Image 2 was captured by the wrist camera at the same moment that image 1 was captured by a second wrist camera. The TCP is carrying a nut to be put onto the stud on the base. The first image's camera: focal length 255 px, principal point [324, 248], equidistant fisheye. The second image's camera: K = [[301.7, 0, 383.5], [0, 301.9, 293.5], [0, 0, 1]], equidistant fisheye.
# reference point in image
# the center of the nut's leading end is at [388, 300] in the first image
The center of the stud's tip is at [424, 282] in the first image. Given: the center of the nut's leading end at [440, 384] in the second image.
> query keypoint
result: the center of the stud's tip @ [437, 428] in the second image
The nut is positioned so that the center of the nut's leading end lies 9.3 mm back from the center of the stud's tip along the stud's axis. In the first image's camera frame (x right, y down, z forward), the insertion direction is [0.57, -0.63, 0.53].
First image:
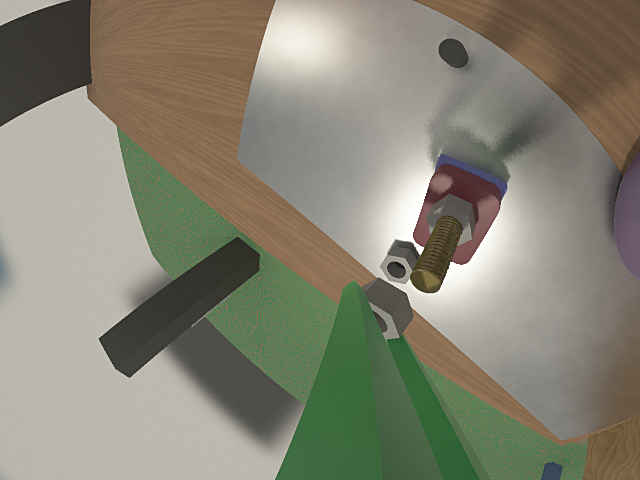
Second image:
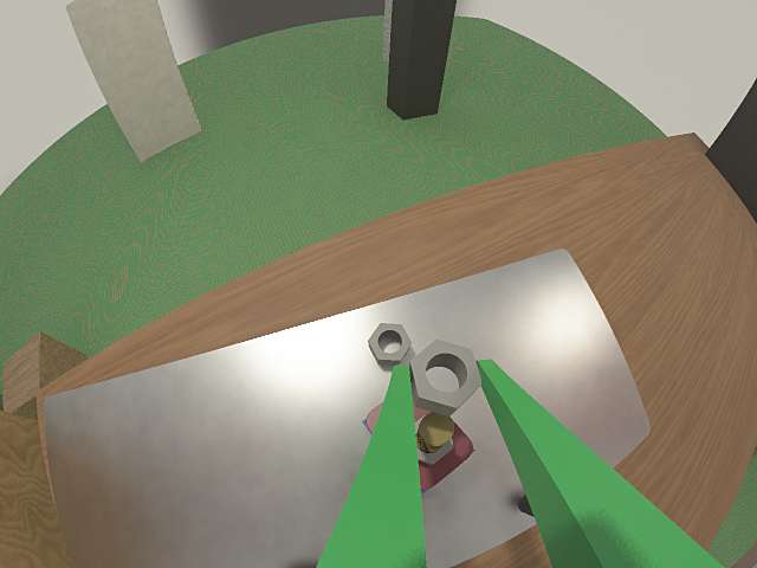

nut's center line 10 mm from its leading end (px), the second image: [444, 375]
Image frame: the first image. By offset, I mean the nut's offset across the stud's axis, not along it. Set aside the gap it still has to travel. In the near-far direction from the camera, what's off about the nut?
It's too far from the camera.
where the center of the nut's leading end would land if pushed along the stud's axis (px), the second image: [437, 390]
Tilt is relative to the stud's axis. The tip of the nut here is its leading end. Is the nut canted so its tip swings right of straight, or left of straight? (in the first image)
Right
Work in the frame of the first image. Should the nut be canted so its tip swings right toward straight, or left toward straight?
Left
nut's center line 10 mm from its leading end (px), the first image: [377, 314]
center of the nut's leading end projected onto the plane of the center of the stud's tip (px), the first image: [396, 286]
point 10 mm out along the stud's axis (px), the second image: [439, 424]
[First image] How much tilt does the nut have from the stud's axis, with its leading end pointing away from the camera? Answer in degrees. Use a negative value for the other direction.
1
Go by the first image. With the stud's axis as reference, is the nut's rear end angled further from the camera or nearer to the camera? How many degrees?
1° nearer
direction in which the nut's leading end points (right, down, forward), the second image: [-0.02, 0.60, 0.80]
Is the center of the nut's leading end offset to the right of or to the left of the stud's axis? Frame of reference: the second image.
right
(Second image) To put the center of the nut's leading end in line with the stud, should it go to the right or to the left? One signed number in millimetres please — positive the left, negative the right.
1.4
